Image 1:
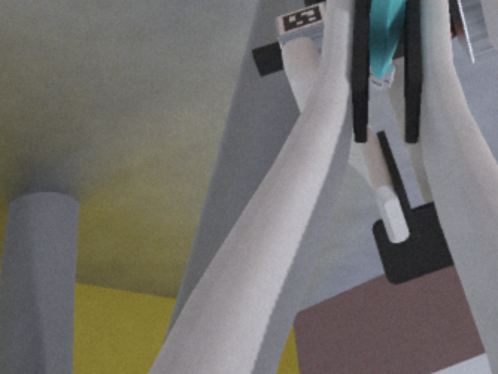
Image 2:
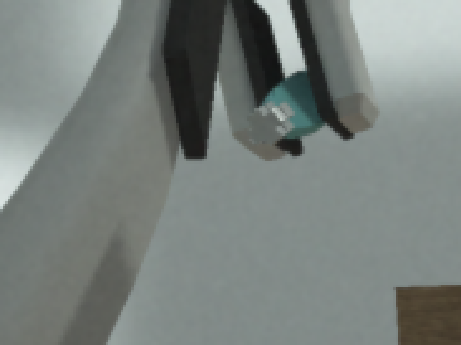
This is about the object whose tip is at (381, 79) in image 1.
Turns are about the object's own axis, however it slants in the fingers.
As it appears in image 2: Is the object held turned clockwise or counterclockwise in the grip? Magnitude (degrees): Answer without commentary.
Counterclockwise, 25°
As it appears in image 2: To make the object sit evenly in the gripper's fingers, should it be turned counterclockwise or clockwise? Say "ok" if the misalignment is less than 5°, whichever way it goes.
Clockwise
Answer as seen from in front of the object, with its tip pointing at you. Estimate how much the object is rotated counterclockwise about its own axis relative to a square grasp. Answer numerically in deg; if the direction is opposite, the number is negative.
25
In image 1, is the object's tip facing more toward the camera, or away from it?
Away
